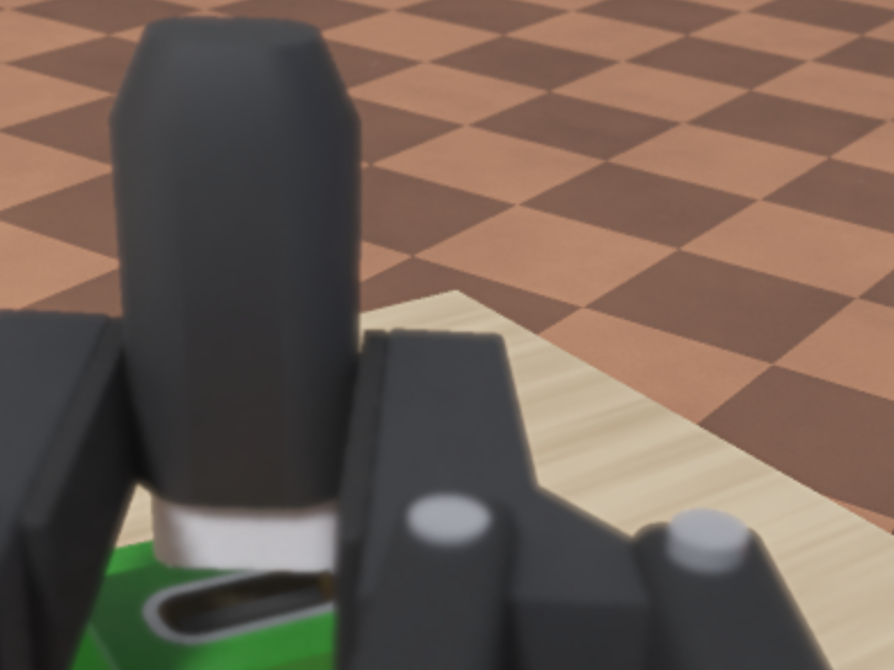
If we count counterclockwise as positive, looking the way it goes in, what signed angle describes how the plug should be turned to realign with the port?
29°
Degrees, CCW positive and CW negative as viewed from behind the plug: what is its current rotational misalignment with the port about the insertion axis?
-29°
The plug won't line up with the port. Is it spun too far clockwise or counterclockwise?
It's spun 29° too far clockwise.
